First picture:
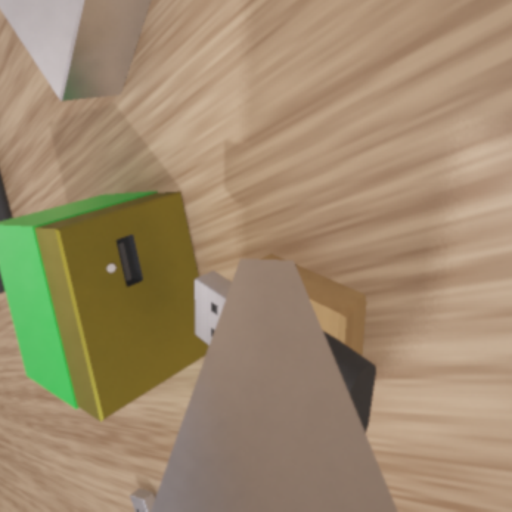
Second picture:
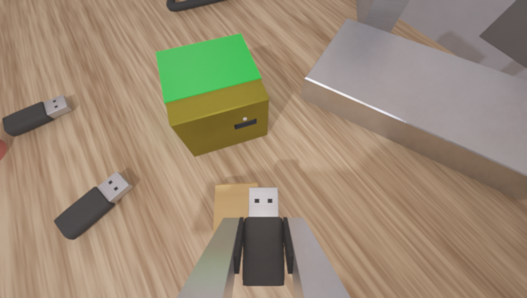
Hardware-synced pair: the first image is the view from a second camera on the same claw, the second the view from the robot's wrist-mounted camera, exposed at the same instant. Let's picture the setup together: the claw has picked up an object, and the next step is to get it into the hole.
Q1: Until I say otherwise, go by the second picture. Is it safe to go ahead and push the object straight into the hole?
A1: Not yet. Swing the object's back end 19 degrees right and 3 degrees away from the camera, pivoting on its tip. Move the object 2.4 mm right and 6.9 mm away from the camera. Then slide it straight in.
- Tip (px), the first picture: [203, 302]
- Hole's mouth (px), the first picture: [129, 260]
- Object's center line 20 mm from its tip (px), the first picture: [283, 357]
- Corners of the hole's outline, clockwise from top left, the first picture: [115, 239], [133, 233], [143, 280], [126, 288]
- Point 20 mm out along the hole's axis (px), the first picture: [175, 266]
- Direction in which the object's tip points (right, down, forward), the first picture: [-0.71, -0.24, 0.66]
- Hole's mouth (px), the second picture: [245, 124]
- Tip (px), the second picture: [263, 188]
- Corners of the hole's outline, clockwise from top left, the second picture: [233, 124], [256, 118], [256, 123], [235, 129]
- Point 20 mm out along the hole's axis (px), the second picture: [257, 156]
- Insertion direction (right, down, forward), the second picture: [-0.33, -0.85, 0.40]
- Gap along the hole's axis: 37.6 mm
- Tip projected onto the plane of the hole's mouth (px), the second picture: [238, 118]
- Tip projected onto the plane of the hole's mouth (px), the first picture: [108, 282]
